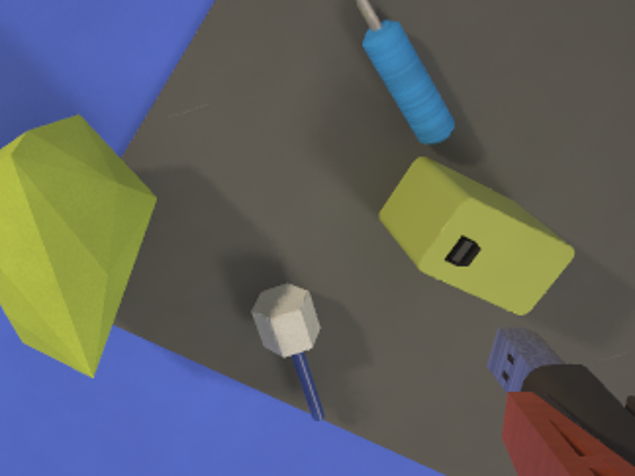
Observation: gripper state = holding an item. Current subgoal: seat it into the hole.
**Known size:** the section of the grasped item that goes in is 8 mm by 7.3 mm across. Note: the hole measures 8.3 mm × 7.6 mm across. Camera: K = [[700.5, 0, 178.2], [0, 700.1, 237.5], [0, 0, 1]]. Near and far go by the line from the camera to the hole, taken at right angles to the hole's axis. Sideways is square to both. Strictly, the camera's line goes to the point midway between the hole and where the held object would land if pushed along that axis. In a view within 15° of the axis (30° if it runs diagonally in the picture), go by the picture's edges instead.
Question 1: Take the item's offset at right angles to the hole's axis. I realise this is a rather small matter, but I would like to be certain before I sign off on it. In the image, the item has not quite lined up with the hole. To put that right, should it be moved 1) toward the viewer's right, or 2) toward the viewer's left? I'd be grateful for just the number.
1
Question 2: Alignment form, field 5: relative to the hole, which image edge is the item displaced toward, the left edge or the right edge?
Left edge
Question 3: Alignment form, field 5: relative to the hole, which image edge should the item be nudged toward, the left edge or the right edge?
Right edge
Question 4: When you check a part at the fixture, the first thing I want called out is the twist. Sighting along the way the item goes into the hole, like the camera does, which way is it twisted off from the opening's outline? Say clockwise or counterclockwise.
counterclockwise
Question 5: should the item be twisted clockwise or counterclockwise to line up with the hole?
clockwise
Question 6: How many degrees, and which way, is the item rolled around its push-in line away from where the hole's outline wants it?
25° counterclockwise.
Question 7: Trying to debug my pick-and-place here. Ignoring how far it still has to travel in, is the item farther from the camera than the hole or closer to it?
Closer
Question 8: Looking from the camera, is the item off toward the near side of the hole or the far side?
Near side
